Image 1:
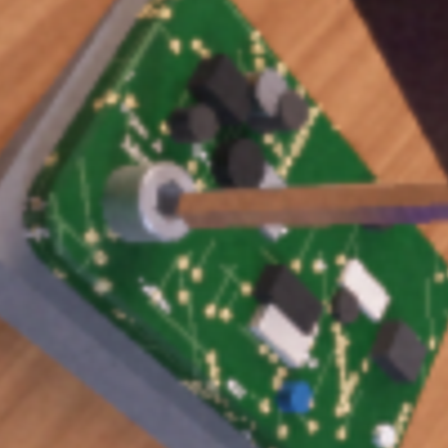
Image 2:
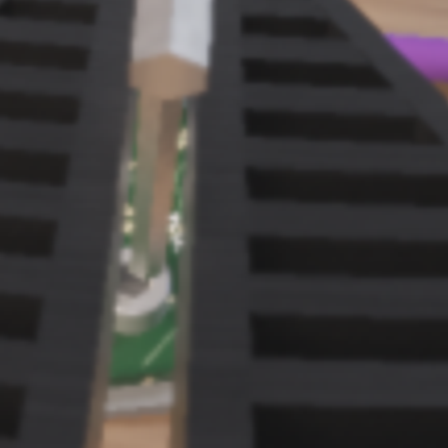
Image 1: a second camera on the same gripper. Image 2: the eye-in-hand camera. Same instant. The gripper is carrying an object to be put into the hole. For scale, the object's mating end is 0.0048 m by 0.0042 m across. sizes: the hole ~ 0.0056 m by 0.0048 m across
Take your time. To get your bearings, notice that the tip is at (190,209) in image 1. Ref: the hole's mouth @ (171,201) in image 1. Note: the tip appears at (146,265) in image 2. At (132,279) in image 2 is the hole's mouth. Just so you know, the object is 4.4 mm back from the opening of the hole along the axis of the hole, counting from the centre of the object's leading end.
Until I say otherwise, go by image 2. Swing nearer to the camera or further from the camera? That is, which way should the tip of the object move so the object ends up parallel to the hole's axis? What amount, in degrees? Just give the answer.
1° further
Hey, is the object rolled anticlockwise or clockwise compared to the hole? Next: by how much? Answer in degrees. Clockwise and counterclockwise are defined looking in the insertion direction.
Unclear from this view: somewhere between 35° clockwise and 6° clockwise. A closer look or another angle would help.
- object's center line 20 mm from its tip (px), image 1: (319,204)
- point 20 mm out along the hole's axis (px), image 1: (296,194)
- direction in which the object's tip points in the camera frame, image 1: [-0.87, 0.00, 0.50]
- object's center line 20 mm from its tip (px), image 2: (153,185)
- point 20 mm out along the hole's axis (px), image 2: (136,205)
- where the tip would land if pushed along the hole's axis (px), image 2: (145,280)
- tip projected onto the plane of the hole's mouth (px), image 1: (164,210)
